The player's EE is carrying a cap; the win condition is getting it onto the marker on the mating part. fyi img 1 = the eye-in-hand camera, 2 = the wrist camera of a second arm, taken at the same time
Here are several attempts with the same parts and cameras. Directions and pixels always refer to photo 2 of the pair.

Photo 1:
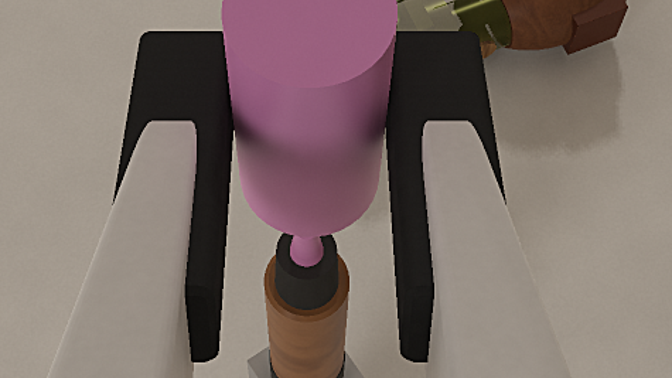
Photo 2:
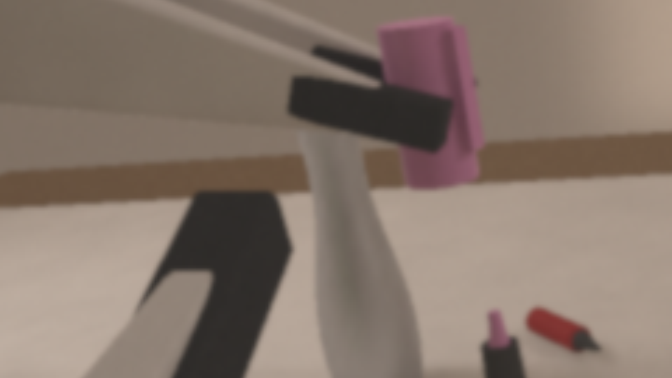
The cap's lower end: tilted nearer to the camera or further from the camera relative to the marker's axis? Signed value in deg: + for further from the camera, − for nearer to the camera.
0.0
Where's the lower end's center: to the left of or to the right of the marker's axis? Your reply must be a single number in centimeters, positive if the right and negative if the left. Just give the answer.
-0.5
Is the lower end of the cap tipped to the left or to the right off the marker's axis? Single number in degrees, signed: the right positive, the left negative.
0.0
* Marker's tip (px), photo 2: [494, 311]

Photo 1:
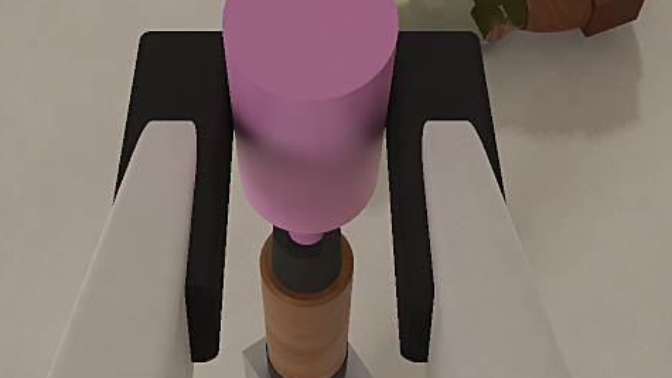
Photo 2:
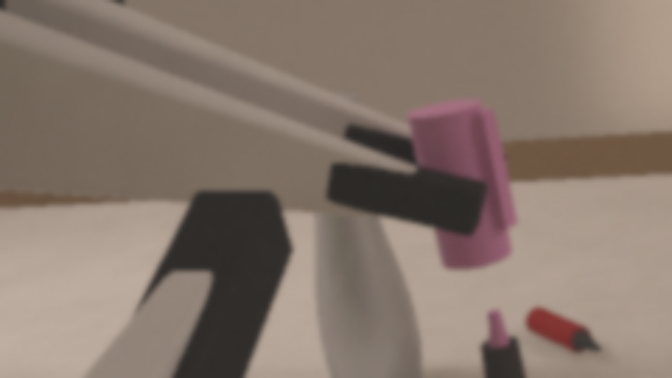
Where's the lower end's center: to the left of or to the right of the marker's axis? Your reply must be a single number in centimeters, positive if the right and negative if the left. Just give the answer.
-0.1
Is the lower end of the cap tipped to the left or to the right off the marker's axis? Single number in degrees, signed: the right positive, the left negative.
+2.6
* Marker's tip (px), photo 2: [494, 311]
